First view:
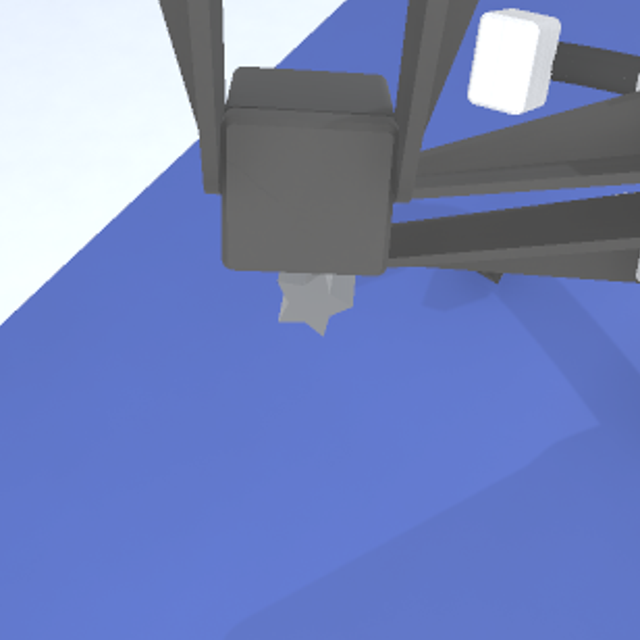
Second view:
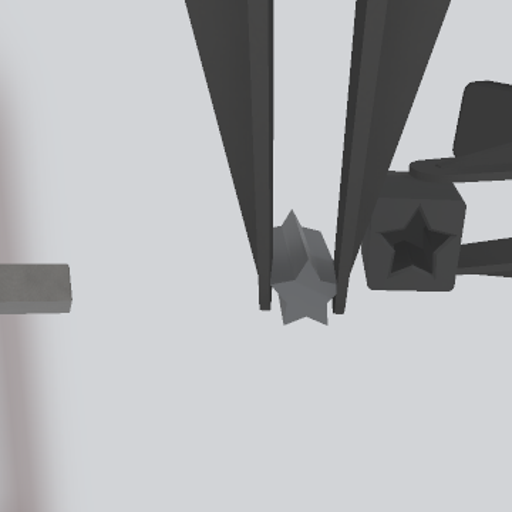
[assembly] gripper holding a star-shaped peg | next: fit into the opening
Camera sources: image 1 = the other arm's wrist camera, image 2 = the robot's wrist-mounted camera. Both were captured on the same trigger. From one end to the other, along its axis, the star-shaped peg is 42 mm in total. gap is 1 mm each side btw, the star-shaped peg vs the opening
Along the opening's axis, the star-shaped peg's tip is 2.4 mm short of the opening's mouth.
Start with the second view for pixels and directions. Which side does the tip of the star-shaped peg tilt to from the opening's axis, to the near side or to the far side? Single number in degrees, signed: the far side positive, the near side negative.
4
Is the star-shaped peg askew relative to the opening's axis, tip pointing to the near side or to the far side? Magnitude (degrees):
4° to the far side
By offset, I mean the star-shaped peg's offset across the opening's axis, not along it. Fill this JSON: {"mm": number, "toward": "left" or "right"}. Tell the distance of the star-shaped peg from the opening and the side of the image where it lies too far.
{"mm": 32.6, "toward": "left"}
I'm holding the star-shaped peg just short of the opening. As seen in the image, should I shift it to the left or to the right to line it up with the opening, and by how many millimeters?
To the right, 32.6 mm
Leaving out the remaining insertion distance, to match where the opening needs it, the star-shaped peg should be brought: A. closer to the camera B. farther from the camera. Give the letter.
B
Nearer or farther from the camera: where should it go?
farther
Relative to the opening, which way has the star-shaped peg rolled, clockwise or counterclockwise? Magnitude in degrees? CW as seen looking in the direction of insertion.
2° clockwise
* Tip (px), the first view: (311, 304)
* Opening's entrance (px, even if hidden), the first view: (308, 142)
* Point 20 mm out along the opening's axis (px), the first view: (308, 105)
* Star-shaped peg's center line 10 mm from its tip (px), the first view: (315, 276)
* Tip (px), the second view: (291, 239)
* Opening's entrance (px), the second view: (415, 247)
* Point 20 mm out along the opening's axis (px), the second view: (426, 277)
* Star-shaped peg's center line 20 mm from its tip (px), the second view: (297, 263)
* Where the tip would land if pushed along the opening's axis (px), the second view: (291, 236)
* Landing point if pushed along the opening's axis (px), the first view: (311, 310)
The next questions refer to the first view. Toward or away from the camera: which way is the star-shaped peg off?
Away from the camera
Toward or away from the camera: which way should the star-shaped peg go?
Toward the camera
